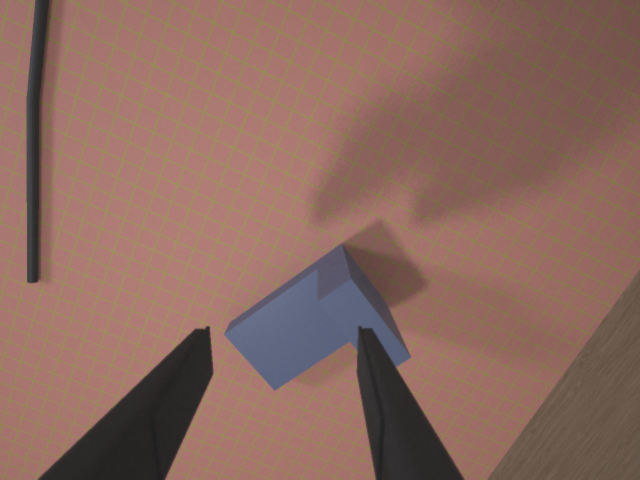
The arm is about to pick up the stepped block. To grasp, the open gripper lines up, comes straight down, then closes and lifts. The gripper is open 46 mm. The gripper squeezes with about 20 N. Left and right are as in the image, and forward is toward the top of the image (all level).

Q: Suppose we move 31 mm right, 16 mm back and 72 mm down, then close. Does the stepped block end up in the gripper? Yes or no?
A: Yes
